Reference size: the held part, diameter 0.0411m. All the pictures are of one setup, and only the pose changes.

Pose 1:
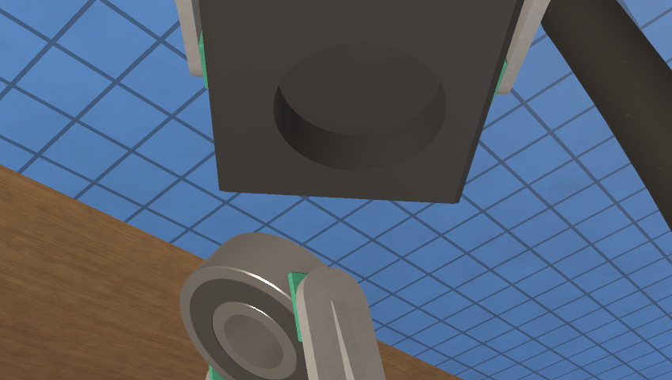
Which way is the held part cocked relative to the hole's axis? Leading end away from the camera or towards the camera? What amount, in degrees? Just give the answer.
14.5 degrees away
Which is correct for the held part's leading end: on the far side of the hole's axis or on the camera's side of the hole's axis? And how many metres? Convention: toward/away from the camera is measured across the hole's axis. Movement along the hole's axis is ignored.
0.0278 m to the far side
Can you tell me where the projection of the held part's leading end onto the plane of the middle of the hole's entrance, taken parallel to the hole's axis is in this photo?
[293, 185]

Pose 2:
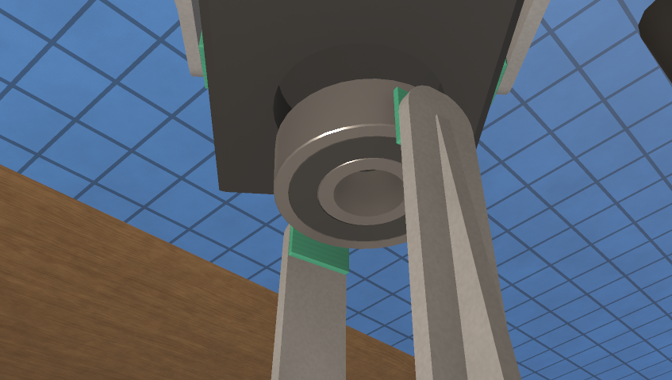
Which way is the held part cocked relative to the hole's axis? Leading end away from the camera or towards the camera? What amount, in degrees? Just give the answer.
0.0 degrees
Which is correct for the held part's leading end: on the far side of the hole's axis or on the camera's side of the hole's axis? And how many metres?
0.0021 m to the camera's side
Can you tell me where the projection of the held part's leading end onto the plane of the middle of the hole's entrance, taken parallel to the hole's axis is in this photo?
[365, 106]

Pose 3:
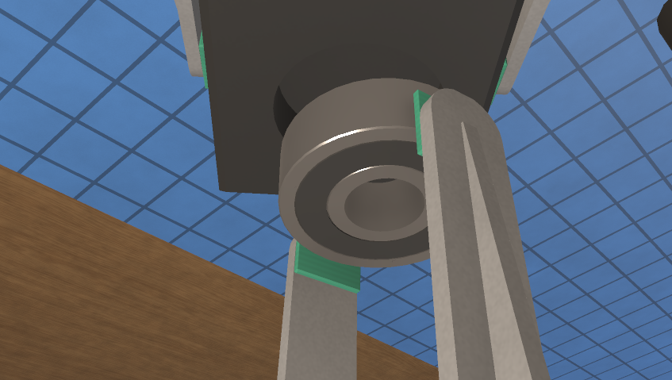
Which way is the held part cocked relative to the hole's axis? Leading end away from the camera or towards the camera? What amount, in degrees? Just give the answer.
2.2 degrees away
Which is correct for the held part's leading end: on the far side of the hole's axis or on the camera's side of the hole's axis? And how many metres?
0.0105 m to the camera's side
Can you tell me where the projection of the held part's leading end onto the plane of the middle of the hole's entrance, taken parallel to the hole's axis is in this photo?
[377, 79]

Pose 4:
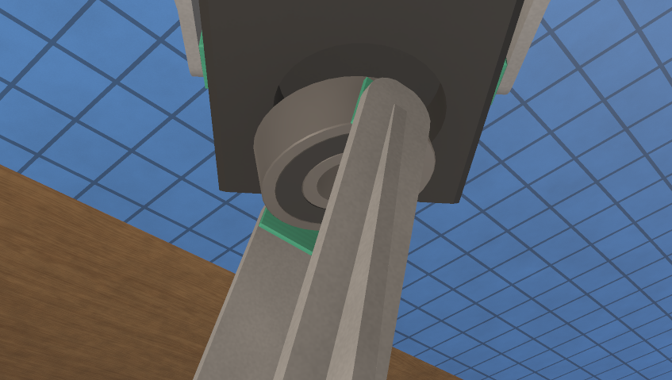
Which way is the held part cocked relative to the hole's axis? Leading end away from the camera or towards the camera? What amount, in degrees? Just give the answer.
4.9 degrees towards
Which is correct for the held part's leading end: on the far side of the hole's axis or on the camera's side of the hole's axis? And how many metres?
0.0036 m to the far side
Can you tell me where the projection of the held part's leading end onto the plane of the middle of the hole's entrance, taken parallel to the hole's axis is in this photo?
[338, 124]

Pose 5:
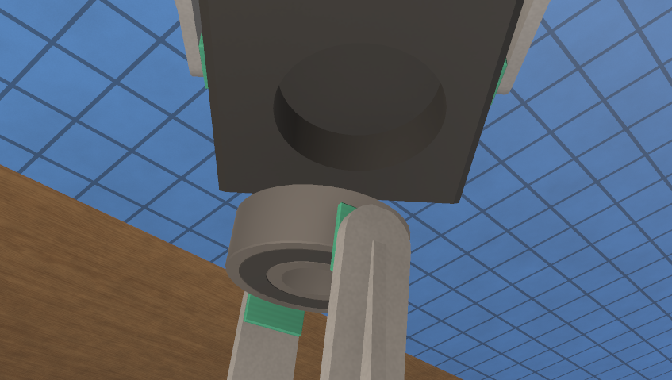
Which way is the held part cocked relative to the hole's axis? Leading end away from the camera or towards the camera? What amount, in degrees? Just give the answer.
10.4 degrees towards
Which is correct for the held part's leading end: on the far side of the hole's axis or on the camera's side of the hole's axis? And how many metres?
0.0141 m to the far side
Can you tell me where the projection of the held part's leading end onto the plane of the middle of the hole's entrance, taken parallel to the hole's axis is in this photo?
[325, 152]

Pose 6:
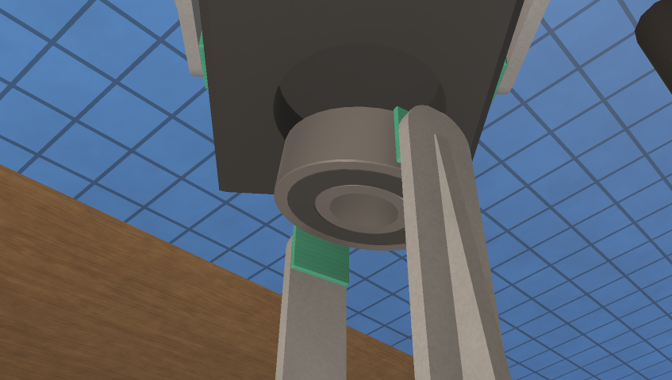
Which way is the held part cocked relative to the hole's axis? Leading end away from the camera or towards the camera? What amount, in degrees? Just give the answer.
10.1 degrees towards
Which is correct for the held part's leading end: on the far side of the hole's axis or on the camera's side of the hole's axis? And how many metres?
0.0029 m to the far side
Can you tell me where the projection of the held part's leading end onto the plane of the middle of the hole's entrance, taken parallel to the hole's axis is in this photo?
[370, 121]

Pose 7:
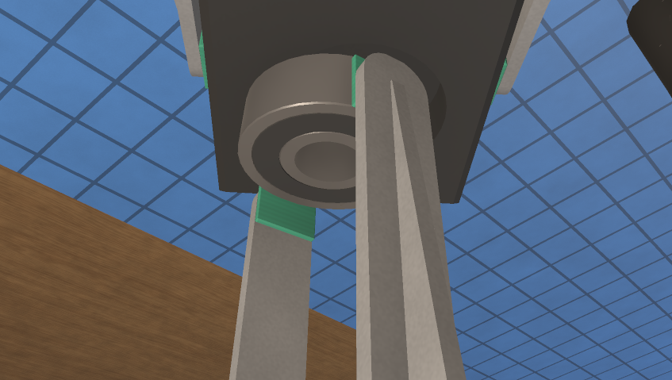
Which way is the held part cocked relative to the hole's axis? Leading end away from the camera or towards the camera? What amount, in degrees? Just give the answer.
7.5 degrees towards
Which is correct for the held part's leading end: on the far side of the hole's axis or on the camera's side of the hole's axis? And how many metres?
0.0034 m to the camera's side
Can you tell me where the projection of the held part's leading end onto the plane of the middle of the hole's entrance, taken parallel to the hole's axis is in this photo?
[333, 102]
